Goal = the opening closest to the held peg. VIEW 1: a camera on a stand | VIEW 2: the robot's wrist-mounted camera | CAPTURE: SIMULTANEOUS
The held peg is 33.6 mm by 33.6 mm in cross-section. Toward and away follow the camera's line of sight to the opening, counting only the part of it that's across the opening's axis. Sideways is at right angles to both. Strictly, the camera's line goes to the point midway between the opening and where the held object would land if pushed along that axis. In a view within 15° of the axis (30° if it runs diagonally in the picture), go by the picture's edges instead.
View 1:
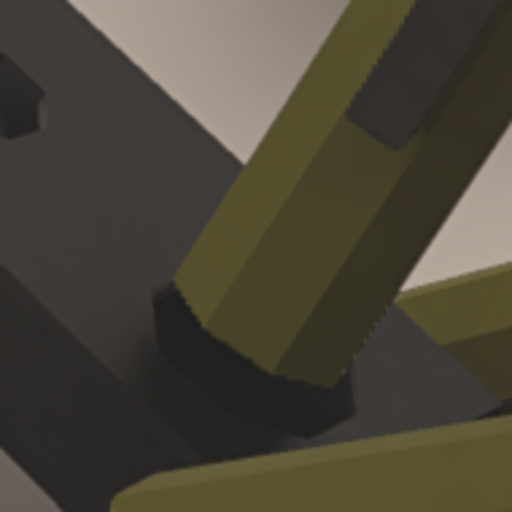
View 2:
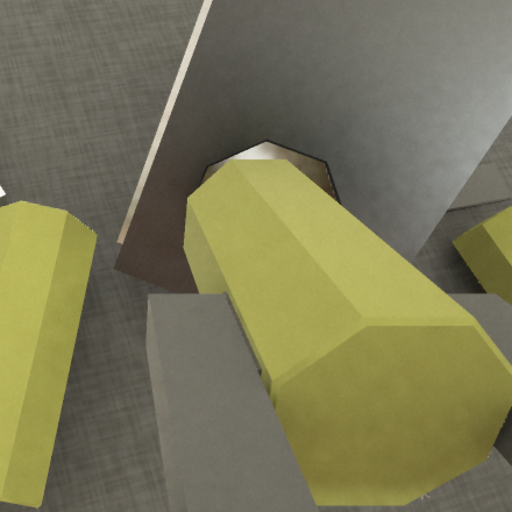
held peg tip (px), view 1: (259, 325)
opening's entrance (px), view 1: (256, 351)
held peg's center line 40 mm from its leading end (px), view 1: (378, 144)
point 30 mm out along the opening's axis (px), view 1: (331, 228)
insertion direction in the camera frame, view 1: [-0.39, 0.76, 0.52]
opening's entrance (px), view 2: (262, 219)
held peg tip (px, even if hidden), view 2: (248, 222)
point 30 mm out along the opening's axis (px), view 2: (270, 261)
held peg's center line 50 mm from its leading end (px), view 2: (312, 316)
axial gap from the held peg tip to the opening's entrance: 7.9 mm
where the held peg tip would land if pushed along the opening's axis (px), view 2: (247, 213)
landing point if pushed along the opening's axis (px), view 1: (240, 356)

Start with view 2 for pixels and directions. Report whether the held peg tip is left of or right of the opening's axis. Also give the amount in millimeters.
left, 3.6 mm

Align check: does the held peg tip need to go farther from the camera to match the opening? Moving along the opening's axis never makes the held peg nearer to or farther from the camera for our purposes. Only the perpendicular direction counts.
yes

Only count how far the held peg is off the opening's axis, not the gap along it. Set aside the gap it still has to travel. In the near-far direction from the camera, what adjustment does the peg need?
Move it farther from the camera.

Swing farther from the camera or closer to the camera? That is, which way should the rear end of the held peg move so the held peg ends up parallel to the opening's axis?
closer

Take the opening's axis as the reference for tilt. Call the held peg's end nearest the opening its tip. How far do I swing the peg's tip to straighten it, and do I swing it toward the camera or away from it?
4°, away from the camera

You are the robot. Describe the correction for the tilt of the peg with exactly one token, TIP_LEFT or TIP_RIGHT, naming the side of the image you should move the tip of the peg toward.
TIP_RIGHT
